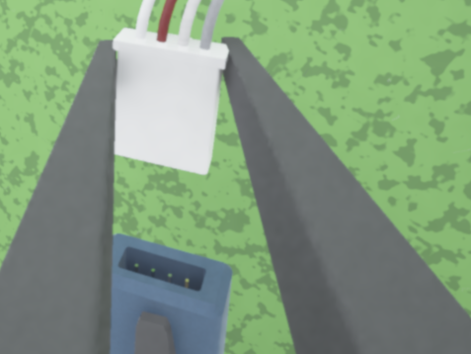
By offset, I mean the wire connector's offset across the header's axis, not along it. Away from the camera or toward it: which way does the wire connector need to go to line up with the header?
away

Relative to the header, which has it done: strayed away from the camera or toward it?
toward

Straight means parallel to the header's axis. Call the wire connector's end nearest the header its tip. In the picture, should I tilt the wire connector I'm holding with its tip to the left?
No

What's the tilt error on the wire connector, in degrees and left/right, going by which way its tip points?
3° left

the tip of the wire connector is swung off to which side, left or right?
left

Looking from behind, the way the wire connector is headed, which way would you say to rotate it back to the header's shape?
Clockwise.

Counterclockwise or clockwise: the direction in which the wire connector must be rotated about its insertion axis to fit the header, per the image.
clockwise

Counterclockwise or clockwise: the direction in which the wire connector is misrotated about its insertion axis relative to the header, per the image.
counterclockwise

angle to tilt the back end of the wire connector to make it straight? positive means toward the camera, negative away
+3°

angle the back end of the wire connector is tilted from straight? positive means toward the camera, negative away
-3°

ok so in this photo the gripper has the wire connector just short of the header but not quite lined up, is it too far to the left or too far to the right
too far to the left

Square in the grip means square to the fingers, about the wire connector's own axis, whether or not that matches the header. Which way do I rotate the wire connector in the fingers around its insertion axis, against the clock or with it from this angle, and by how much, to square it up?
Against the clock, 16°

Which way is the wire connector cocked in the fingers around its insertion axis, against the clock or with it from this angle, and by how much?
With the clock, 16°

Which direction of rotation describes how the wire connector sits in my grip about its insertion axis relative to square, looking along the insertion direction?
Clockwise
